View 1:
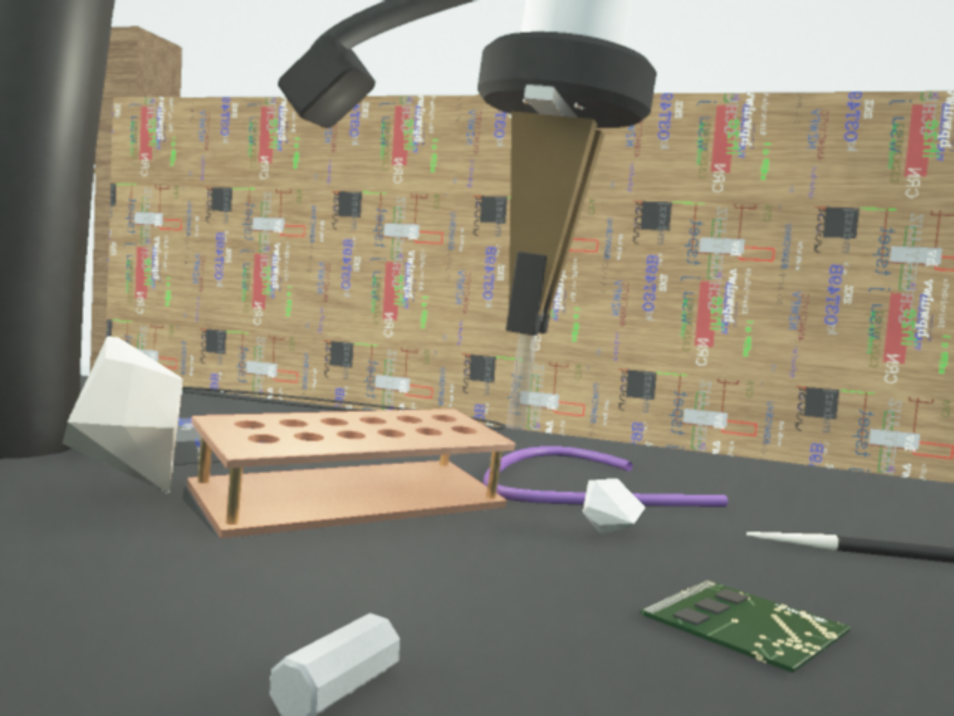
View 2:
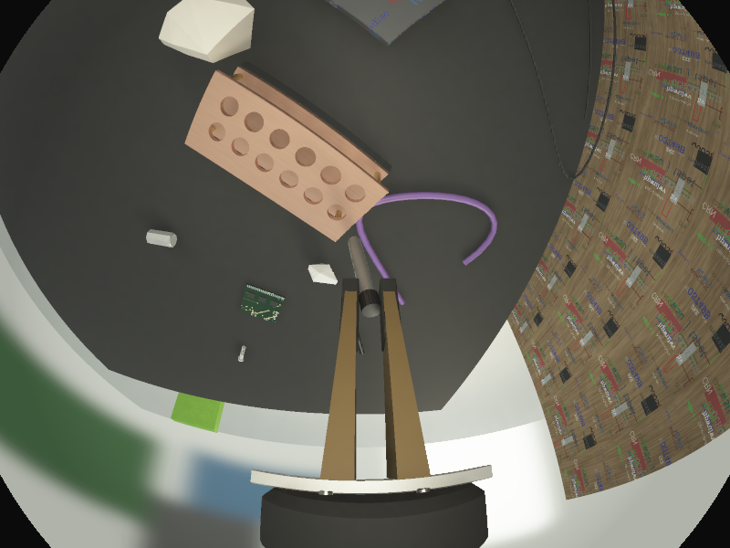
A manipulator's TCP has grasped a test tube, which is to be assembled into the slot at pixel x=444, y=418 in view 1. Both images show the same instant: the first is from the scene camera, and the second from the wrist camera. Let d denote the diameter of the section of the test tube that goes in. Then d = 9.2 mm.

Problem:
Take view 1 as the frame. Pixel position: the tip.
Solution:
(515, 428)
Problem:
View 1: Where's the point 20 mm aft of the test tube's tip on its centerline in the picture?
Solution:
(520, 388)
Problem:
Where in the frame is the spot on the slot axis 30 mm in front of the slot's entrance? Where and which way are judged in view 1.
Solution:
(451, 360)
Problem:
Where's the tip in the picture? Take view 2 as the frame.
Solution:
(354, 241)
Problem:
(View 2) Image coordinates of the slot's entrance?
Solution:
(355, 193)
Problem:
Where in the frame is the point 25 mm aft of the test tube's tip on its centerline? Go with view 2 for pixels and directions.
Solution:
(359, 263)
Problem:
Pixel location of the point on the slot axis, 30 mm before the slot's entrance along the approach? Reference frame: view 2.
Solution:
(350, 219)
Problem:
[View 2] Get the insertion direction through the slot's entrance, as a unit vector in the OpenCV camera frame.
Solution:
[0.06, -0.72, 0.69]
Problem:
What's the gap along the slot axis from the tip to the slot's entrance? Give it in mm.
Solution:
2.6 mm
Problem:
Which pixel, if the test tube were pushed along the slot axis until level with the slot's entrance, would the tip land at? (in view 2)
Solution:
(354, 238)
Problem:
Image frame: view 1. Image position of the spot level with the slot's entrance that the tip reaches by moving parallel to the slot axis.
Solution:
(514, 434)
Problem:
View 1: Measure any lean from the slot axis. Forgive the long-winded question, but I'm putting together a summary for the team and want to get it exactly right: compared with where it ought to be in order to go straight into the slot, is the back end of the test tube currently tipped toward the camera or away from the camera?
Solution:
Away
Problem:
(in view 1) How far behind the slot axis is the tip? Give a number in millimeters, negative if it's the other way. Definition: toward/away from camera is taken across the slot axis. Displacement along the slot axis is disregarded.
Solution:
-10.8
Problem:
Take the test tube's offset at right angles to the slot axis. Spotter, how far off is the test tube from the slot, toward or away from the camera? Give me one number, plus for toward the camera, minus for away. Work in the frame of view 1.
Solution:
+10.8 mm
